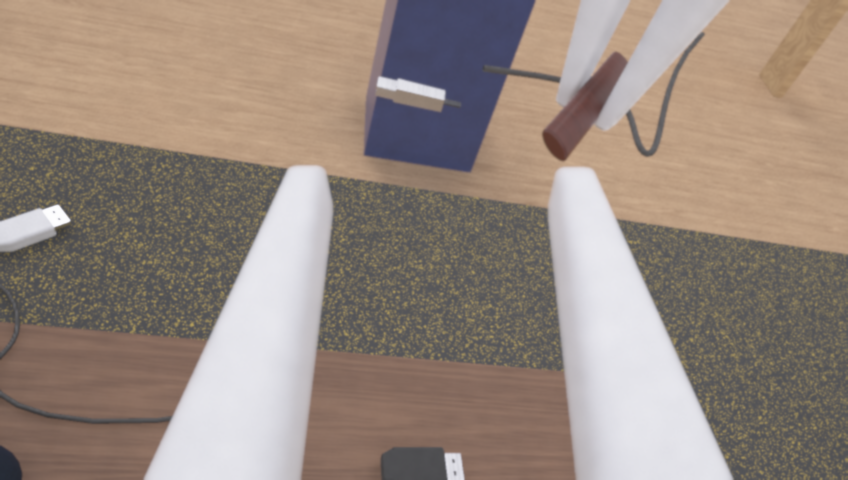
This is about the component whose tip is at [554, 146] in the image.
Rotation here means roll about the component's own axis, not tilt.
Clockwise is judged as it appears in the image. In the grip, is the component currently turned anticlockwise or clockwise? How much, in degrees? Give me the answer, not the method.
32.0° clockwise
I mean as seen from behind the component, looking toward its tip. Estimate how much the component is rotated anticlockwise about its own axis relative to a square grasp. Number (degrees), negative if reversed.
32.0
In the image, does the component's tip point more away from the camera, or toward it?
toward
